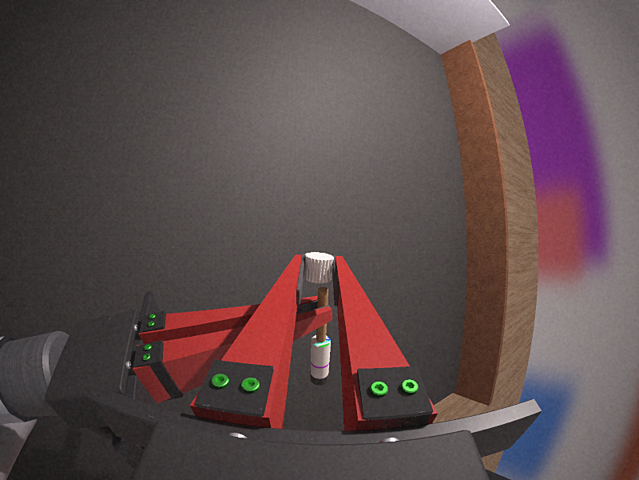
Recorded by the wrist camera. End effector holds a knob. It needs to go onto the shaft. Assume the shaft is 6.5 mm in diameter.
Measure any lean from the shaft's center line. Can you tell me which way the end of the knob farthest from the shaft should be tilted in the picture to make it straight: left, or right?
Left

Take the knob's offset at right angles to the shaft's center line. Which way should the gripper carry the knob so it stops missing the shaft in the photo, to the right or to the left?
It should carry it to the right.

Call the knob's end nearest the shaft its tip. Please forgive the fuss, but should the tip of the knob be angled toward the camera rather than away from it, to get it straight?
No
